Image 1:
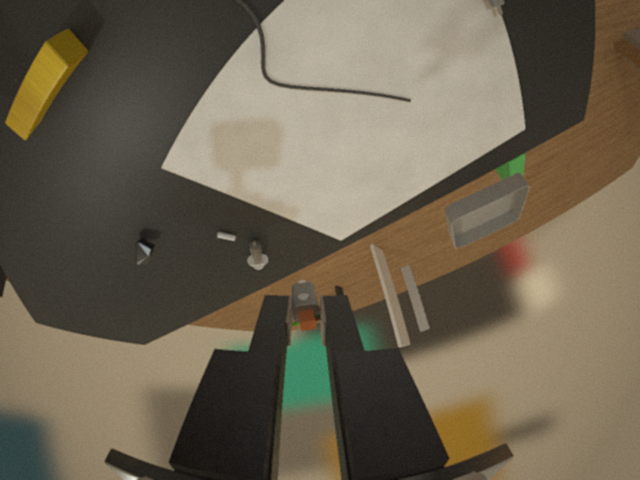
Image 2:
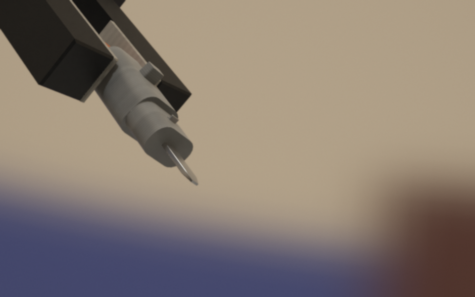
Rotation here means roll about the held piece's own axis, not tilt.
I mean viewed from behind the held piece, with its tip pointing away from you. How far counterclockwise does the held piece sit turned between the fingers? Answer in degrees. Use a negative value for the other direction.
9
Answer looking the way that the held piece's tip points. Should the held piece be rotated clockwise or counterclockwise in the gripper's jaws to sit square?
clockwise
